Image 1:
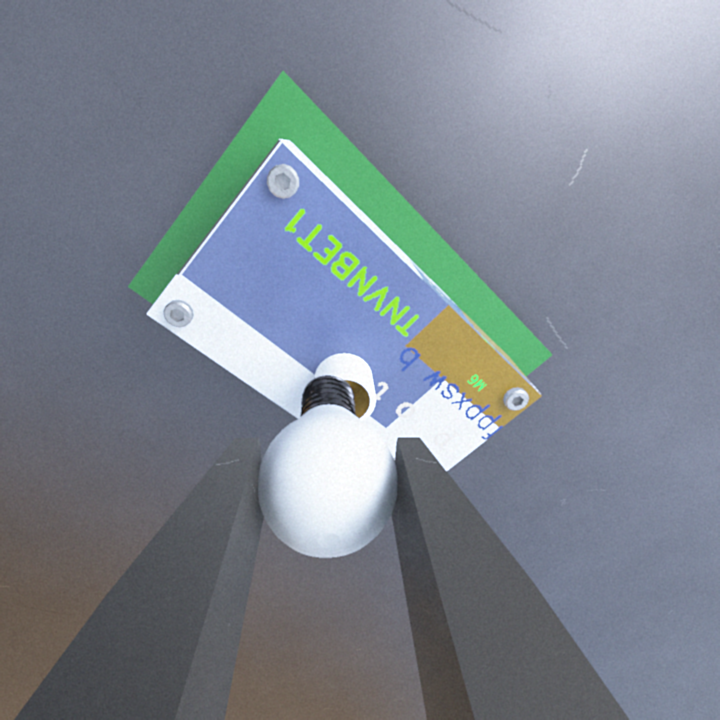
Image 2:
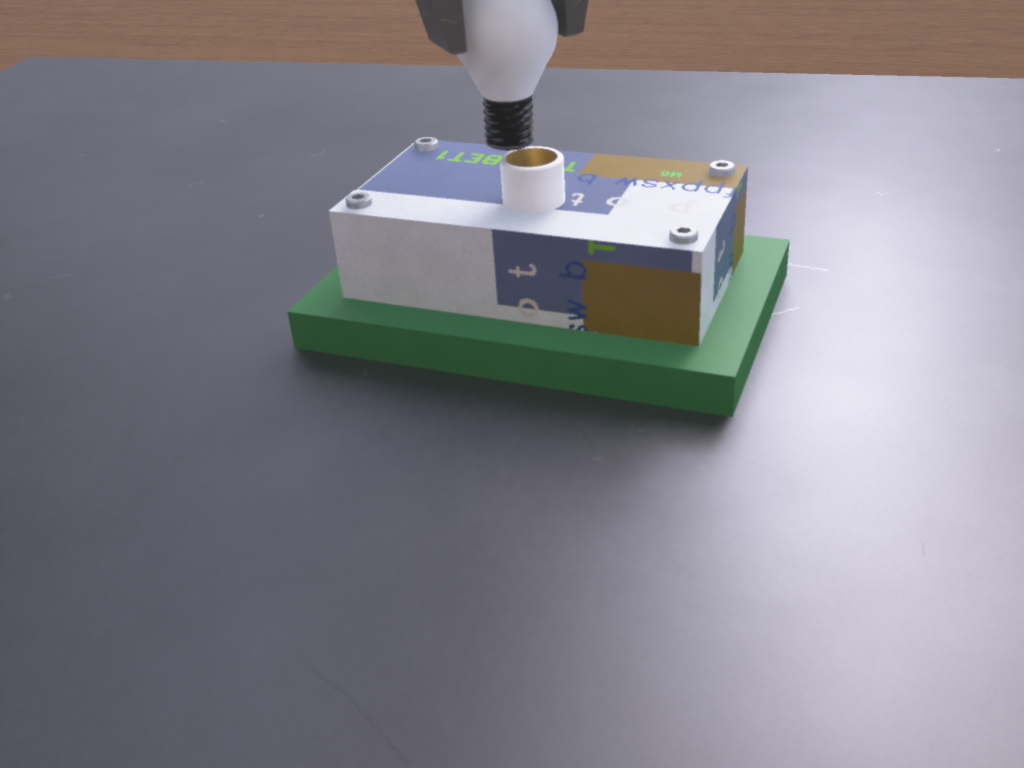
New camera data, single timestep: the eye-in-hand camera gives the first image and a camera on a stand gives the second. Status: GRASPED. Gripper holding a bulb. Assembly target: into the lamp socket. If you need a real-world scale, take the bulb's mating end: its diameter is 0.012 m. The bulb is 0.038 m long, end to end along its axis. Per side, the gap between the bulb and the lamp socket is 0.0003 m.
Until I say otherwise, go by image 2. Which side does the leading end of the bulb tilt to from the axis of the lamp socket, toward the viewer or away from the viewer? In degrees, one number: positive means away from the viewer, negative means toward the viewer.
1

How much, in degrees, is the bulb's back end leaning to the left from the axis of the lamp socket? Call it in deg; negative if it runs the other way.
-1

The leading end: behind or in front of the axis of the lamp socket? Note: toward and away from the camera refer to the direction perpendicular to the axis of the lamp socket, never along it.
Behind

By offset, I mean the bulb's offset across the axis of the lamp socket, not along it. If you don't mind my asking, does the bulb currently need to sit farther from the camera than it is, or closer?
closer

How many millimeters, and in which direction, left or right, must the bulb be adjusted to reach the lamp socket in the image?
5.0 mm, right
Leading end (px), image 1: (327, 395)
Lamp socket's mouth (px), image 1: (344, 402)
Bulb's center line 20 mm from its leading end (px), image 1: (328, 455)
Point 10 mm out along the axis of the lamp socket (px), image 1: (345, 427)
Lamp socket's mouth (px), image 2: (531, 157)
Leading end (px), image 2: (509, 141)
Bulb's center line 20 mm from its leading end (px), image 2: (505, 58)
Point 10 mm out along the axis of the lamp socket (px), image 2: (529, 116)
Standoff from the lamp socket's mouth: 3.3 mm
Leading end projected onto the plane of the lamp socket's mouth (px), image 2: (510, 155)
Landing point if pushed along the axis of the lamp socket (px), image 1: (328, 388)

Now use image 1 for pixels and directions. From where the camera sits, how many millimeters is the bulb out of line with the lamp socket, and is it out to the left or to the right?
3.9 mm, to the left

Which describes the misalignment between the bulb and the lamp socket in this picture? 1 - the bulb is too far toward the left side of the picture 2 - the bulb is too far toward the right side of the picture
1

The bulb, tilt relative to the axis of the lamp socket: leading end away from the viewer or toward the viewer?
Toward
